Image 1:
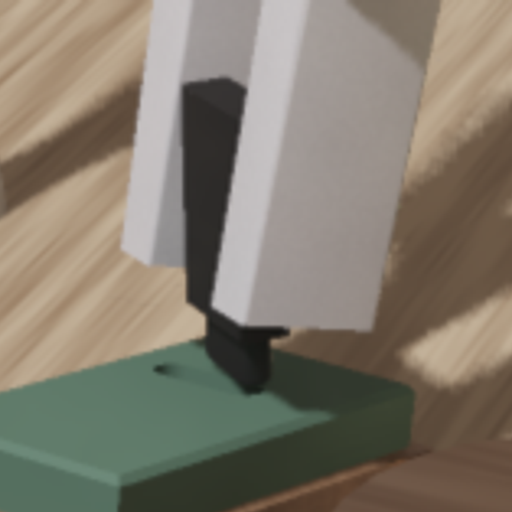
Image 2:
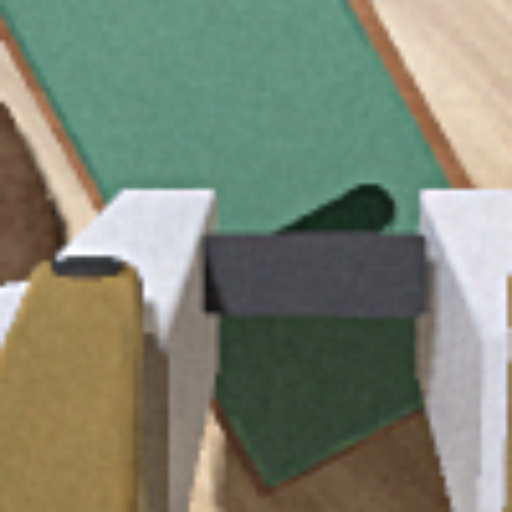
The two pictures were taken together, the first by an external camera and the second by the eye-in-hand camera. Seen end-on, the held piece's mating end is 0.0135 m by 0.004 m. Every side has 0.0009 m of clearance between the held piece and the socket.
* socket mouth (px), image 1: (208, 379)
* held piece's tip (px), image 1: (238, 367)
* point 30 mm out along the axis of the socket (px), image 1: (232, 133)
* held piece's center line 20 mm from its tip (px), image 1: (235, 209)
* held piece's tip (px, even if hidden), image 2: (325, 278)
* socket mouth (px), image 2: (325, 237)
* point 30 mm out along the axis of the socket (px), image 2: (331, 279)
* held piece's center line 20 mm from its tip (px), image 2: (319, 276)
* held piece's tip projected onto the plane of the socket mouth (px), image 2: (325, 276)
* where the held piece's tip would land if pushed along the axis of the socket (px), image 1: (237, 378)
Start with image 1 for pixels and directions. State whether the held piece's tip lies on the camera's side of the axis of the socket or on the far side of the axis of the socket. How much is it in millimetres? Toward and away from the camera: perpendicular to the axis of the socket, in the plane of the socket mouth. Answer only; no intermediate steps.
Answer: 2 mm to the far side
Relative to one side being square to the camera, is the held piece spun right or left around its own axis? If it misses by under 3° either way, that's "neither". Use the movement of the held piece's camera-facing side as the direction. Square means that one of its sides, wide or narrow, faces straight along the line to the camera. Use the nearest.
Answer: right
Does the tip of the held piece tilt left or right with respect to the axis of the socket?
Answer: right
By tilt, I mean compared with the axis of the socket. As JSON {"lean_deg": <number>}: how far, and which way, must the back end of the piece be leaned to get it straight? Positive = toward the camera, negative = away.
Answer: {"lean_deg": -5.9}
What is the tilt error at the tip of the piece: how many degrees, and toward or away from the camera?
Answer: 5.9° away from the camera
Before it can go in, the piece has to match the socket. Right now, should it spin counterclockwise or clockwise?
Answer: counterclockwise
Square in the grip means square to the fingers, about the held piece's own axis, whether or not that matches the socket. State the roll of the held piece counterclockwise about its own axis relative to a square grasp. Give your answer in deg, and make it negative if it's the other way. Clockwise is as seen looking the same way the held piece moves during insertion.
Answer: -0.2
